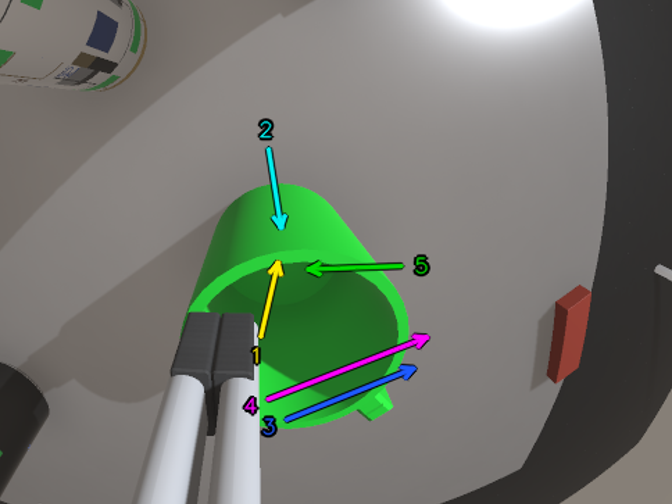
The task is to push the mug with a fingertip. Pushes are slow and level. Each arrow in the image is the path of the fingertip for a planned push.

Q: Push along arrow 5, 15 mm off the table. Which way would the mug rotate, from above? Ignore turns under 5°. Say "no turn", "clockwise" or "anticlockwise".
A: no turn

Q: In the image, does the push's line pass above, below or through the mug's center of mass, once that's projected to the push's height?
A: Through it

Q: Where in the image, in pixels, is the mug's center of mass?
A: [294, 292]

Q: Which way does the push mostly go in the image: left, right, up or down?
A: left

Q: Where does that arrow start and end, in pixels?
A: From [401, 266] to [308, 269]
